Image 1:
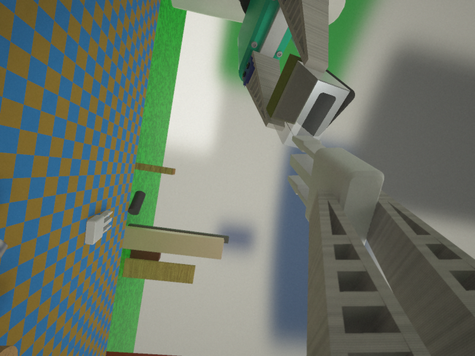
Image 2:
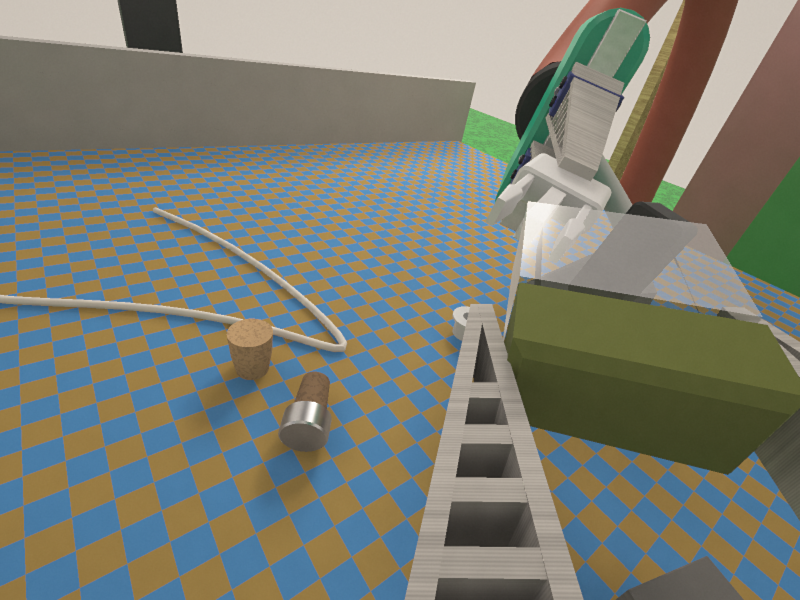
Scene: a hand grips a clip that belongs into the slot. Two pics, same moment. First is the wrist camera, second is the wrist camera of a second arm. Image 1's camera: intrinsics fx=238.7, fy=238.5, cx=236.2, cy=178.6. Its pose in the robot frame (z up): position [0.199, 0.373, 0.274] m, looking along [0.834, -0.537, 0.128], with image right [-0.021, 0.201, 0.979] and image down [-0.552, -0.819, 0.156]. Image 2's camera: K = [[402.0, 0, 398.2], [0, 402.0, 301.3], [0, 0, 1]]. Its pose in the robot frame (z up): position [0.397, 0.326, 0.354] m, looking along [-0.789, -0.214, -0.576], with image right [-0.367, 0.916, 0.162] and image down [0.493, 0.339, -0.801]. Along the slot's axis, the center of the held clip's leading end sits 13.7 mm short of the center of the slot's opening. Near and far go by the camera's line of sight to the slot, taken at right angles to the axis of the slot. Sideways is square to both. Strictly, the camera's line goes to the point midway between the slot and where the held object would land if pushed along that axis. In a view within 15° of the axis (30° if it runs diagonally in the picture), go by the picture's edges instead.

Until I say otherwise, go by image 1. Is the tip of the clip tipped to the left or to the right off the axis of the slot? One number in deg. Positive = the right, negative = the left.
-9

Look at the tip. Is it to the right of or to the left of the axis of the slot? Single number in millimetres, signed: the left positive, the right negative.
15.2

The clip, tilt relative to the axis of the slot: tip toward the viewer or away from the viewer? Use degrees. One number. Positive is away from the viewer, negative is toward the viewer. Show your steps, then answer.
If it were straight, the clip would be seen about 41° from end-on
It's seen about 28° from end-on
Its rear end leans 41 - 28 = 13° toward the viewer, so its tip points away from the viewer
Final answer: 13

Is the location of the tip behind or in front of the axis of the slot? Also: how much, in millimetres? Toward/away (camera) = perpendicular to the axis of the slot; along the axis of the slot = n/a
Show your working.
Tip at [297, 158], slot at [314, 119]
Gap along the axis ≈ 13.7 mm
Pushed straight in, it lands at [289, 142]
Its miss has a component of 6.3 px away from the viewer
Scale that way ≈ 1.67 px/mm
Offset = 6.3 / 1.67 = 3.8 mm
Final answer: 3.8 mm behind

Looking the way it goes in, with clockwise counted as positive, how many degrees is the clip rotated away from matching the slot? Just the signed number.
-17

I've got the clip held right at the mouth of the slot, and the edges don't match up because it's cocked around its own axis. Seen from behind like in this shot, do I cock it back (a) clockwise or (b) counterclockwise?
a
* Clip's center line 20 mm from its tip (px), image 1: [314, 176]
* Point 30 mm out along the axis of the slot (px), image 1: [342, 156]
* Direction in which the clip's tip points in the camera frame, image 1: [-0.09, -0.41, 0.91]
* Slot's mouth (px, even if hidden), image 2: [599, 247]
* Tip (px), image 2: [526, 230]
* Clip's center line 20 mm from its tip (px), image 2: [546, 207]
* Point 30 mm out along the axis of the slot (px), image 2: [589, 191]
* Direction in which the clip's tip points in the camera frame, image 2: [-0.52, 0.46, -0.72]
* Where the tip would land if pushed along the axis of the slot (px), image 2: [524, 258]

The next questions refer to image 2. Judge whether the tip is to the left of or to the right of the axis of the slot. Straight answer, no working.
Left

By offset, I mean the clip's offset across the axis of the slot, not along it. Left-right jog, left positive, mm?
-15.6 mm
